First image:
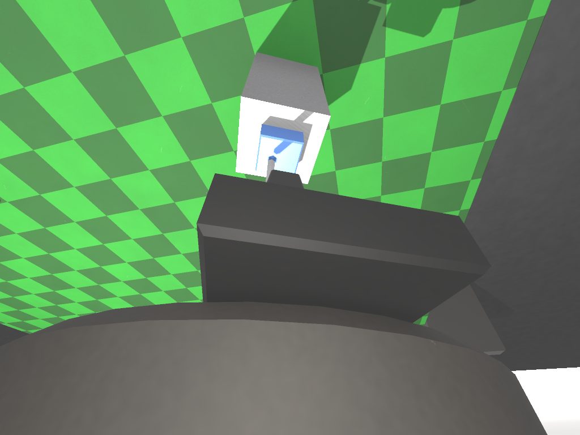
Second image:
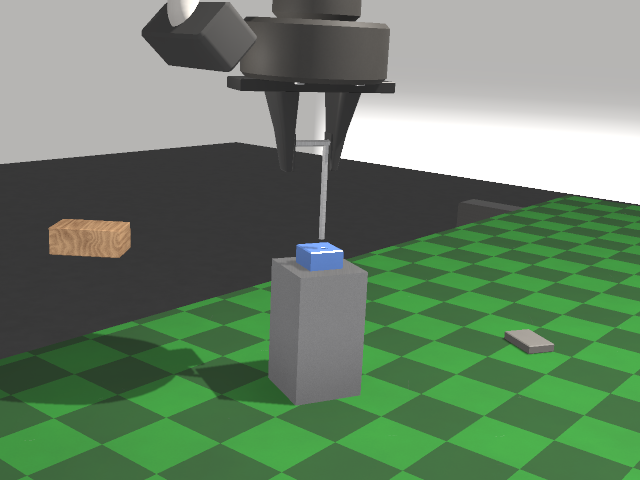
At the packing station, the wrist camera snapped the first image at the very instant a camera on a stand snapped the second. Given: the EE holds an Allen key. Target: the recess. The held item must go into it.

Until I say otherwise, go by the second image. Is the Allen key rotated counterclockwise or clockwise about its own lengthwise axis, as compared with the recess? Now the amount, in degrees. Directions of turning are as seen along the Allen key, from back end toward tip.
Can't tell exactly from this view: probably between 18° clockwise and 18° counterclockwise. A closer look or another angle would help.
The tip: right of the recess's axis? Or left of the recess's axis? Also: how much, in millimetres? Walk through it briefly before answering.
Tip at (321, 238), recess at (324, 248)
Gap along the axis ≈ 5.5 mm
Pushed straight in, it lands at (321, 248)
Its miss has a component of 2.9 px left
Scale that way ≈ 1.8 px/mm
Offset = 2.9 / 1.8 = 1.6 mm
Final answer: 1.6 mm left
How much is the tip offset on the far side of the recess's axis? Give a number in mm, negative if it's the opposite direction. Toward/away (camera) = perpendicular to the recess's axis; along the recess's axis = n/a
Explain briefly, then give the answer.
The second image: tip at (321, 238), recess at (324, 248)
The first image: tip at (271, 162), recess at (272, 159)
Let g be the gap along the axis, d the offset away from the second image's camera, and s the offset to the right in the second image
s ≈ -1.6 mm
In the second image it looks 5.0 mm out along the axis: 0.97 g + 0.25 d = 5.0
In the first image it looks -0.5 mm across the axis (right is positive): 0.85 d - 0.52 s = -0.5
Solving: g = 5.6 mm, d = -1.6 mm
Final answer: -1.6
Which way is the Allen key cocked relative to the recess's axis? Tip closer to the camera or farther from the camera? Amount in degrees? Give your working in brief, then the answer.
If it were straight, the Allen key would be seen about 76° from end-on
It's seen about 76° from end-on
Its back end leans 76 - 76 = 0°
Final answer: 0°
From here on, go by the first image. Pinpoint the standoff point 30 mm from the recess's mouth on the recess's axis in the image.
(269, 202)
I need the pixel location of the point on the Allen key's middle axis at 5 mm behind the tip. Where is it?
(270, 168)
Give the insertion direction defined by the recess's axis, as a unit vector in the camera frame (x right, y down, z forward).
[0.00, -0.72, 0.69]
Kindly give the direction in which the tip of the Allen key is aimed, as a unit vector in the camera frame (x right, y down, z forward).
[0.00, -0.72, 0.69]
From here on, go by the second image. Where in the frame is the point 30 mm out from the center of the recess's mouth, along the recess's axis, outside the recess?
(326, 195)
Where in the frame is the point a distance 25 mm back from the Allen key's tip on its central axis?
(323, 194)
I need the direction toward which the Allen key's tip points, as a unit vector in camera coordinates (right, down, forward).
[-0.04, 0.97, 0.24]
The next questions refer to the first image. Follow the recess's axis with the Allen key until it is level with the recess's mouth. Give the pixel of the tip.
(271, 155)
